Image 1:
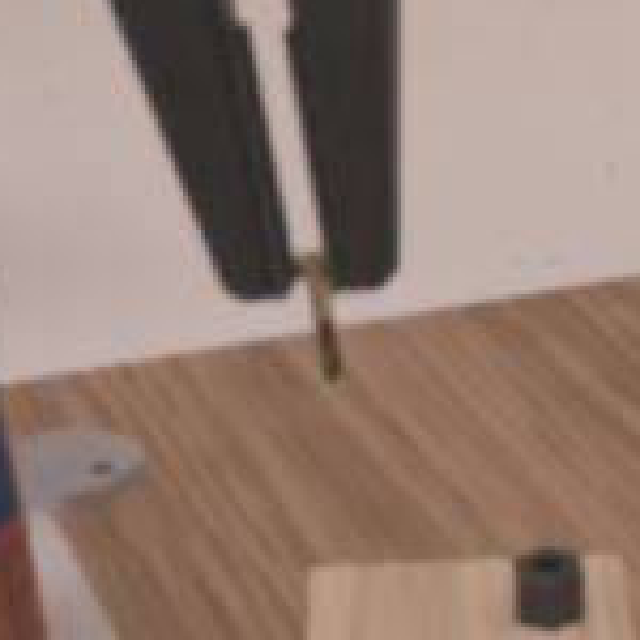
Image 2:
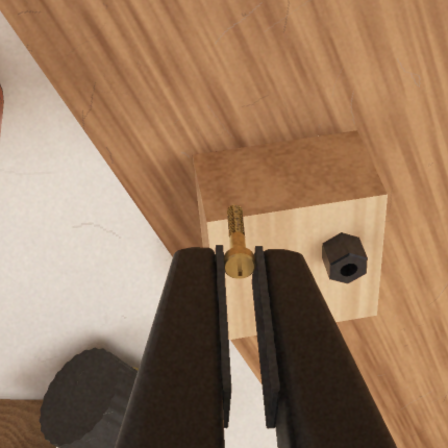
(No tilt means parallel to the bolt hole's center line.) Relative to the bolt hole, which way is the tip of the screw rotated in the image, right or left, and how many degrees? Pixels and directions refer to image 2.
Right, 5 degrees
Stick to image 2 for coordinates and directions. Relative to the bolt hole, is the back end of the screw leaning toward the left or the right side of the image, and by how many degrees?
Toward the left side, 5 degrees
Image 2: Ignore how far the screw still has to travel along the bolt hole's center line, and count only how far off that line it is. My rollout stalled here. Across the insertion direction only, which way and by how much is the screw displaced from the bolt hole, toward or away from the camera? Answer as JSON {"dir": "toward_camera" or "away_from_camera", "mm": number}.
{"dir": "toward_camera", "mm": 38.5}
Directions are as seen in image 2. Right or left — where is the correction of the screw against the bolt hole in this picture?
Right
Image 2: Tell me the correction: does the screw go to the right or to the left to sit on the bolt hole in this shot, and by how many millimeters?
To the right, 18.9 millimeters
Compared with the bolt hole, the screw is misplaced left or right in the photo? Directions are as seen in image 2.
Left
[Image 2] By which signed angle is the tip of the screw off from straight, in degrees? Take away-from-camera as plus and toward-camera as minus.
+8°
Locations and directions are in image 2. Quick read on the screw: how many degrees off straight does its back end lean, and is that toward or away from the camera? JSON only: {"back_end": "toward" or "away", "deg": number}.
{"back_end": "toward", "deg": 8}
